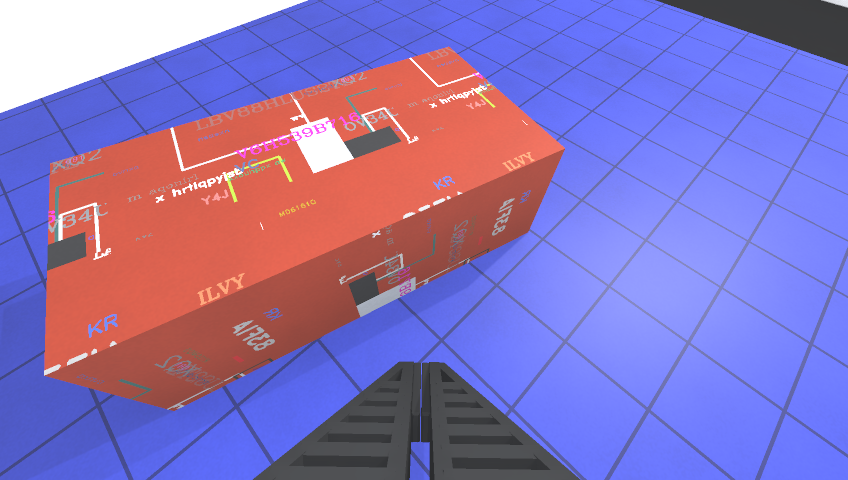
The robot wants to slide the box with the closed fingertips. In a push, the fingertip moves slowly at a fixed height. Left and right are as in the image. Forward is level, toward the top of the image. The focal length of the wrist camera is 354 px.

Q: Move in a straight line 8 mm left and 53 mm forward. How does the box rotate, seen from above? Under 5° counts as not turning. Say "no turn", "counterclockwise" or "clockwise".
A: counterclockwise

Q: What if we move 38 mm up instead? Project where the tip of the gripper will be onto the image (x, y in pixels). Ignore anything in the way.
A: (422, 320)

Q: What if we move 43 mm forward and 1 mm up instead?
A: (421, 235)

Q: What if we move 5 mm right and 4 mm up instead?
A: (442, 370)

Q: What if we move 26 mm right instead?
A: (520, 374)
